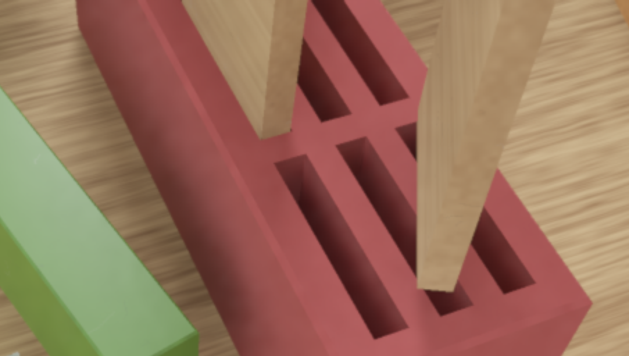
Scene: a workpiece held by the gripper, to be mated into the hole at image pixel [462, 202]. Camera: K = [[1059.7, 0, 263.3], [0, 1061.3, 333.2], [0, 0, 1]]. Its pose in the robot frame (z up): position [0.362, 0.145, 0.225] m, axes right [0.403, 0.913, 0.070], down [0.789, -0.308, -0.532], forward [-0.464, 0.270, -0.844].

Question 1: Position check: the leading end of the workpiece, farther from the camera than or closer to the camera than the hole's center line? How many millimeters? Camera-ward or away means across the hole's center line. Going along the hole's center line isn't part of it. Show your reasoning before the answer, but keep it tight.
Tip at [434, 197], hole at [462, 202]
Gap along the axis ≈ 5.1 mm
Pushed straight in, it lands at [428, 212]
Its miss has a component of 20.3 px closer to the camera
Scale that way ≈ 3.71 px/mm
Offset = 20.3 / 3.71 = 5.5 mm
=> Closer, 5.5 mm
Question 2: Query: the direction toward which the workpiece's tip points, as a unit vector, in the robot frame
[0.01, 0.02, -1.00]
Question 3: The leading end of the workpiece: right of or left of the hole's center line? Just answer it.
Left
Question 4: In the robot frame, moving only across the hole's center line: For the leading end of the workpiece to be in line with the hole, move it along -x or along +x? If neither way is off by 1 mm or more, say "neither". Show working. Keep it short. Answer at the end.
Move right ≈ 5.7 mm, along [0.69, 0.73, 0.00]
Move farther from the camera ≈ 5.5 mm, along [-0.73, 0.69, 0.00]
x: 5.7 × 0.69 + 5.5 × -0.73 = -0.1 mm
=> neither
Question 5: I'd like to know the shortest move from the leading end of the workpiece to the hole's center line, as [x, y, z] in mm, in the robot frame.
[0.0, 7.9, 0.0]
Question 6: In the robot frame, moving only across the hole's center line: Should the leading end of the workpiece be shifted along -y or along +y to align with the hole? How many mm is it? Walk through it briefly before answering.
Move right ≈ 5.7 mm, along [0.69, 0.73, 0.00]
Move farther from the camera ≈ 5.5 mm, along [-0.73, 0.69, 0.00]
y: 5.7 × 0.73 + 5.5 × 0.69 = 8.0 mm
=> +y, 8.0 mm
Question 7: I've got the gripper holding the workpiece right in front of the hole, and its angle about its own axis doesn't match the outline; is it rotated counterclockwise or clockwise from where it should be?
It's rotated 28° clockwise from where it should be.
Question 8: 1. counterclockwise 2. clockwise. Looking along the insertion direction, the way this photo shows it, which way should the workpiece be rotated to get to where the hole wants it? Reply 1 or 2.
1
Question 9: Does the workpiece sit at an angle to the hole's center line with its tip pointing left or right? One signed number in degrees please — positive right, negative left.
1
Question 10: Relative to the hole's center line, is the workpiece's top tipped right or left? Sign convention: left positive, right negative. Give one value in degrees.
1
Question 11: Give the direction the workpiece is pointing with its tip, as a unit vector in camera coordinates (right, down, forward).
[-0.05, 0.54, 0.84]
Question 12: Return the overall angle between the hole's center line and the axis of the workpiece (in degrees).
1°
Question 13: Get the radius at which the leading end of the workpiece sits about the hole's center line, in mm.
7.9 mm
